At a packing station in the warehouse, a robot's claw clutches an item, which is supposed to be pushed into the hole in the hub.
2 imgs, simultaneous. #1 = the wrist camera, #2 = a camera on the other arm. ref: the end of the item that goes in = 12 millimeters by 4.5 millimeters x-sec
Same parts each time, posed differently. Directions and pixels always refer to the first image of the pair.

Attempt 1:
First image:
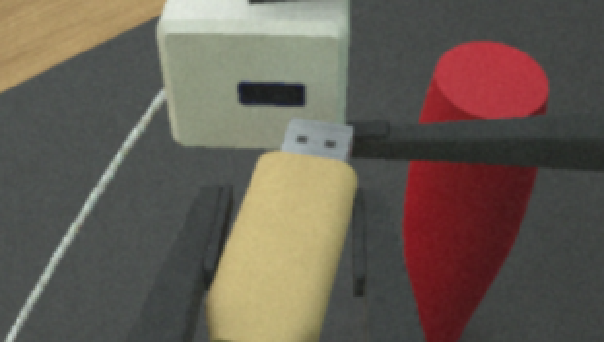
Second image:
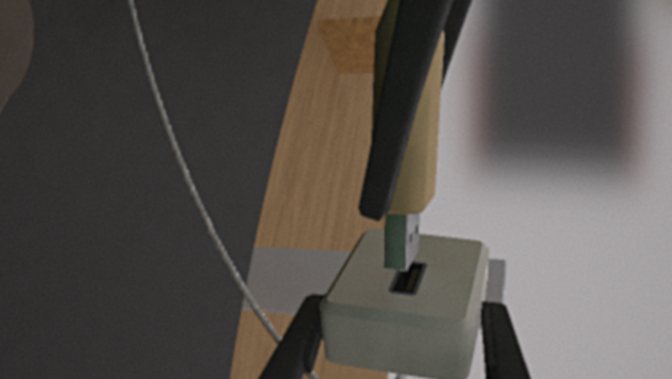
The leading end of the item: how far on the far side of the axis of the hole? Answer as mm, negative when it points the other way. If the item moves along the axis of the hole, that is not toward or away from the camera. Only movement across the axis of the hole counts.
-1.7

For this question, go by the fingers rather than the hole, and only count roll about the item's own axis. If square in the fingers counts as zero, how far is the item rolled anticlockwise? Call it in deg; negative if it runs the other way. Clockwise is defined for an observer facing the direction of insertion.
0

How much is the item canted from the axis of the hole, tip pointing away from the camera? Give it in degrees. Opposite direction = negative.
-1

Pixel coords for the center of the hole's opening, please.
(271, 94)

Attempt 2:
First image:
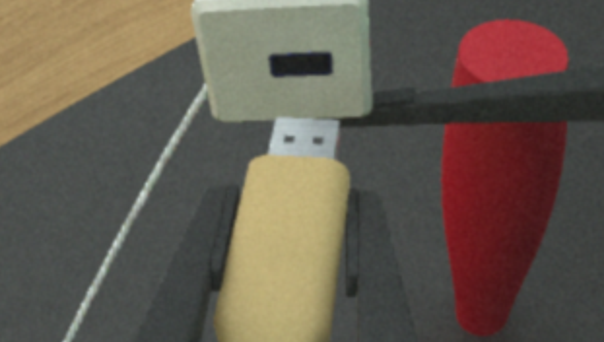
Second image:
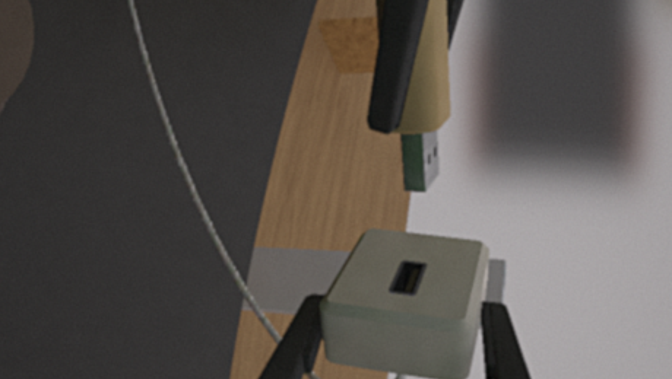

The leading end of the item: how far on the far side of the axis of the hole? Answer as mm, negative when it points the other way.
-3.8

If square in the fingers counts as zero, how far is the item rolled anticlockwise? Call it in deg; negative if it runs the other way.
4

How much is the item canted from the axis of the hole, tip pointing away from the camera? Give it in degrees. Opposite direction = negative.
-6

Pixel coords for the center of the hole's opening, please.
(301, 64)

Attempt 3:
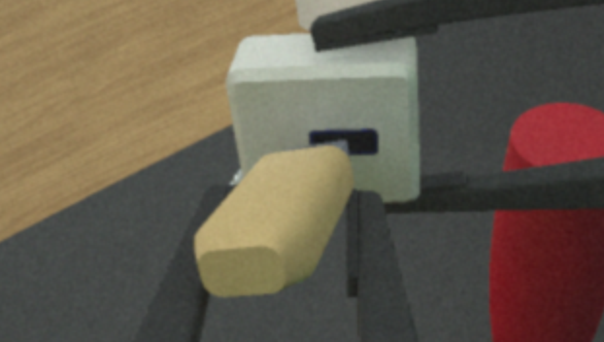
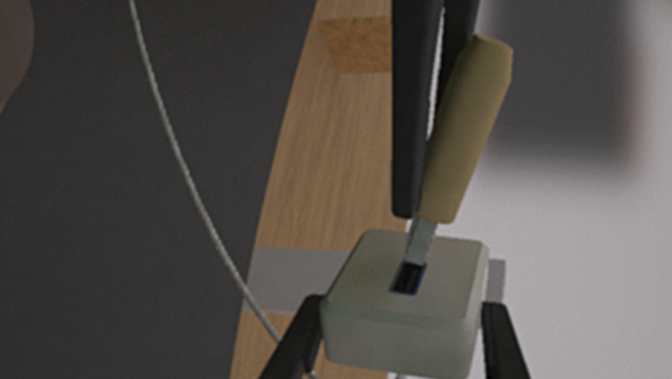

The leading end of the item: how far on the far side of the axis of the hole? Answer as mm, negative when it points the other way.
0.6

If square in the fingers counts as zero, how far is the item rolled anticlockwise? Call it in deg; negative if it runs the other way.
14

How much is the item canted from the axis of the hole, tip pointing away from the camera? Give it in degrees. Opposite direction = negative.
15

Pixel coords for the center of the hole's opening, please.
(343, 142)

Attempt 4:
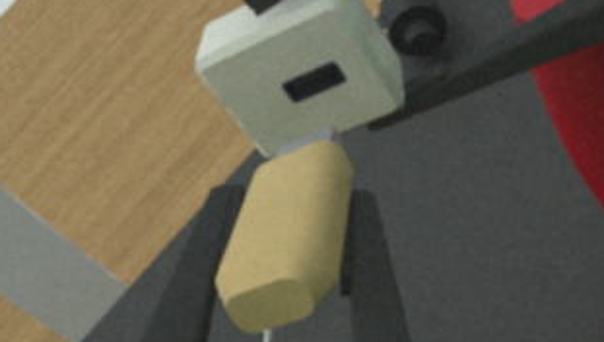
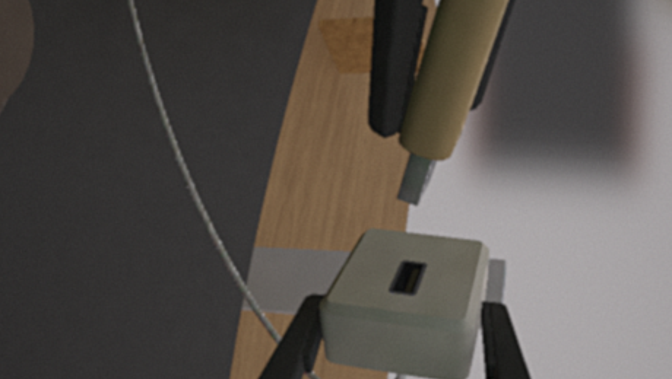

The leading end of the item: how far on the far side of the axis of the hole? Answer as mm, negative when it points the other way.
-1.7

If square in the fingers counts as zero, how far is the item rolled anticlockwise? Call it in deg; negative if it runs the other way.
29

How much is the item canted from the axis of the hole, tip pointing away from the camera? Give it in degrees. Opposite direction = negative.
15

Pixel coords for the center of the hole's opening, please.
(313, 82)

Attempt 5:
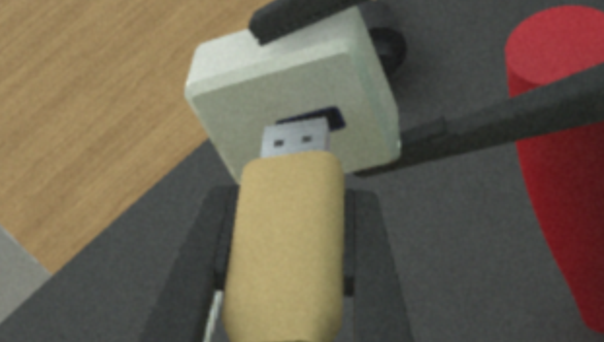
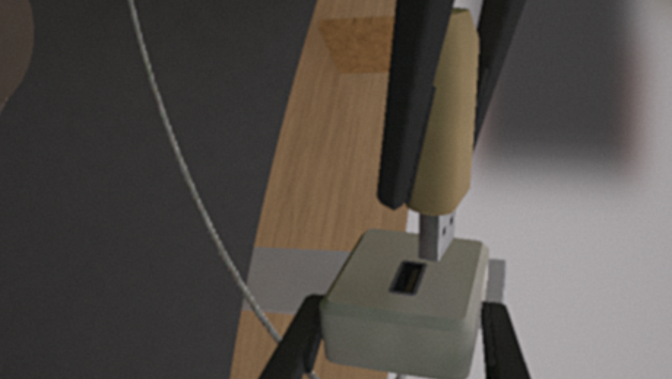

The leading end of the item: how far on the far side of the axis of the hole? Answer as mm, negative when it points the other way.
-5.7

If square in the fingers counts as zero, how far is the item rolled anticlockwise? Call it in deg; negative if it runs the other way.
13

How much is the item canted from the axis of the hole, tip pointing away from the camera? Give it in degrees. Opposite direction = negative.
0

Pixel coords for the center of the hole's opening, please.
(310, 124)
